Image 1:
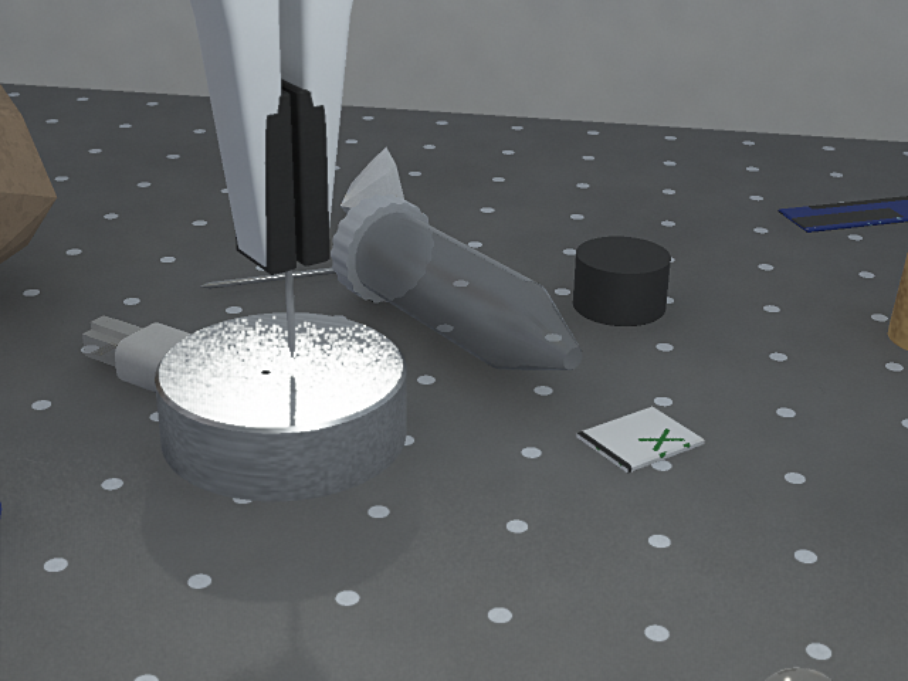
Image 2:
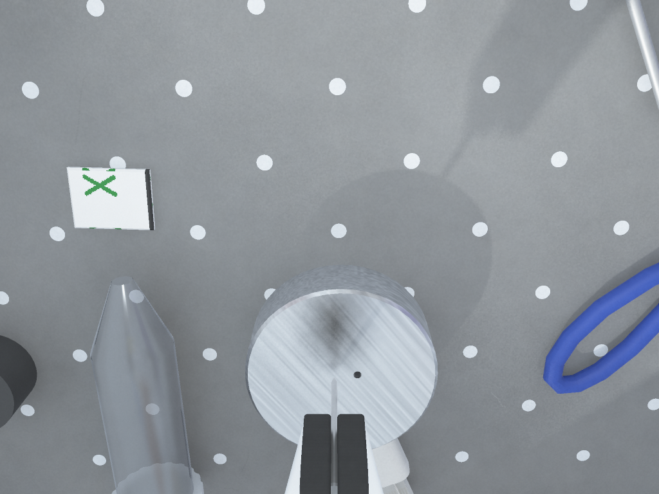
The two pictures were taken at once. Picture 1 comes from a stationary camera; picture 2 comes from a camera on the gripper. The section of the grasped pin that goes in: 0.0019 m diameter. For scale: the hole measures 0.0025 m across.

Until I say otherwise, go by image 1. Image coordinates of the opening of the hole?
(265, 372)
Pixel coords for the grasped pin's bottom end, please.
(292, 357)
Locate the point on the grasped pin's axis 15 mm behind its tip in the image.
(290, 301)
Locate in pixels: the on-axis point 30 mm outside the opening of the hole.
(259, 257)
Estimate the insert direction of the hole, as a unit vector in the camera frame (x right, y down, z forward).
[-0.02, 0.89, 0.46]
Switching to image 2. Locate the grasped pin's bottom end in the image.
(334, 377)
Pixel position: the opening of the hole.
(357, 374)
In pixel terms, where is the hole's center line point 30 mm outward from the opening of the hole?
(361, 437)
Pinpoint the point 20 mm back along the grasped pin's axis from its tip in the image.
(334, 418)
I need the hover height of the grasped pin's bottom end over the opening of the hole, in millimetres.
2.0
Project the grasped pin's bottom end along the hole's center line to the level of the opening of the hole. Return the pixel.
(334, 374)
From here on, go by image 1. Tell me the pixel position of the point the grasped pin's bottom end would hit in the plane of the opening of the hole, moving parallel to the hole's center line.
(292, 364)
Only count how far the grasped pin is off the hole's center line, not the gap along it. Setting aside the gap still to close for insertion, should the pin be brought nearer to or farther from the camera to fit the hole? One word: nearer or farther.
nearer
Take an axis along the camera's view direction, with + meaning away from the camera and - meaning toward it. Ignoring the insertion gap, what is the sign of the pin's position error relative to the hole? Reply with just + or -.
+
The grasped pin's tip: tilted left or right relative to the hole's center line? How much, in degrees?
0.0 degrees
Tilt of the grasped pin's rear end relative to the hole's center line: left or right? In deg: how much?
0.0 degrees
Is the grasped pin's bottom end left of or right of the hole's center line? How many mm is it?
6.6 mm right
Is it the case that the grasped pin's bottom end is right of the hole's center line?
yes
